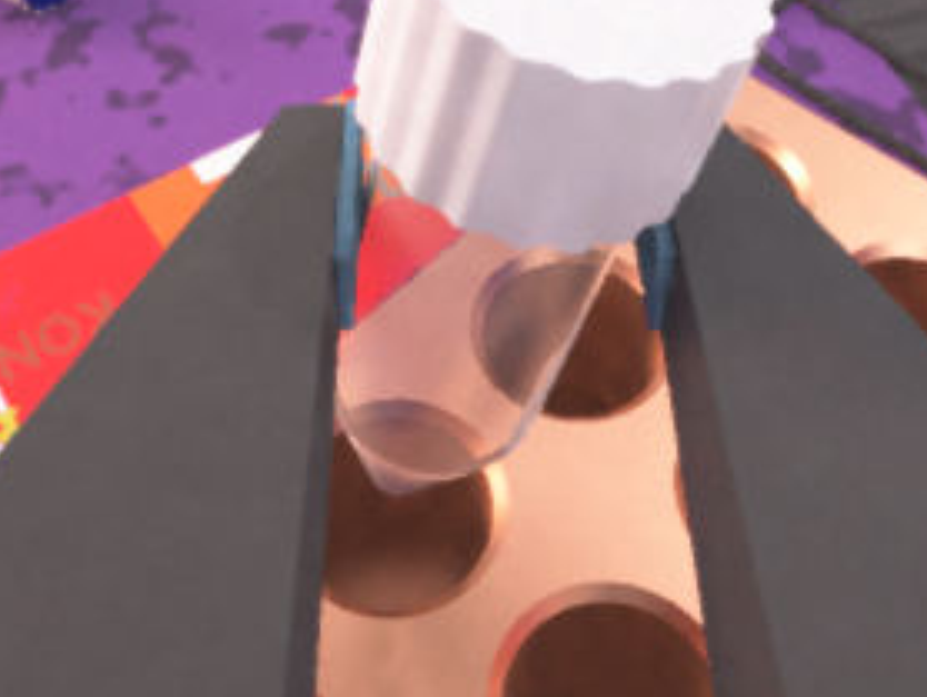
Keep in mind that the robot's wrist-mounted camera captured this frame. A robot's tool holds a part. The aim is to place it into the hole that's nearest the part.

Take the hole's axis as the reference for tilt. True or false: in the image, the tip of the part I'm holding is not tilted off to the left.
False
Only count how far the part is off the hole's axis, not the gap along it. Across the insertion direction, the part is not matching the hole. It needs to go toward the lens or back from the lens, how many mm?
Back from the lens, 1.2 mm.
